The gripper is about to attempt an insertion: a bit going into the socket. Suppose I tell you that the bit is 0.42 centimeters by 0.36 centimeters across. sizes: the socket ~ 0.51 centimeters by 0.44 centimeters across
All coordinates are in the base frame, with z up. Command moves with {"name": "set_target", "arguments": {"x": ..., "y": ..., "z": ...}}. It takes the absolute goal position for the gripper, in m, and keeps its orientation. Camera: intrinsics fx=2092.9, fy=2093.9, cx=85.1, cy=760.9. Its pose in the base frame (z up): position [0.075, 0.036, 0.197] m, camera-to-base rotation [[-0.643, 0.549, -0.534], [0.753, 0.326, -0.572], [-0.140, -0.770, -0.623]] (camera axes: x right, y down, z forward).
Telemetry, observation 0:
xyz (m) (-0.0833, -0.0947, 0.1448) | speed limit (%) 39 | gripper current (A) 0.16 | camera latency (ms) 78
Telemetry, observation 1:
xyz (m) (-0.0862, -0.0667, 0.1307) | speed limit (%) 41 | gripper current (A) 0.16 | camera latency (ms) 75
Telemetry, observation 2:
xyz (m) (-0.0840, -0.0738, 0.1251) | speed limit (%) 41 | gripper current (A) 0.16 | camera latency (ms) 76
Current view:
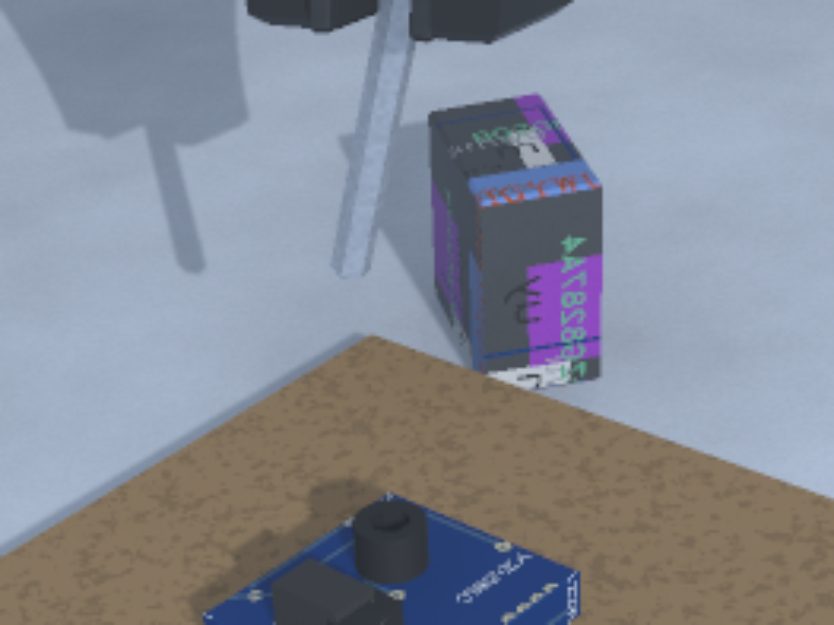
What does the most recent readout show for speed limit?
41%
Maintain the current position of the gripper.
{"name": "set_target", "arguments": {"x": -0.0840, "y": -0.0738, "z": 0.1251}}
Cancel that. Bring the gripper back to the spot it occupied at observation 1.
{"name": "set_target", "arguments": {"x": -0.0862, "y": -0.0667, "z": 0.1307}}
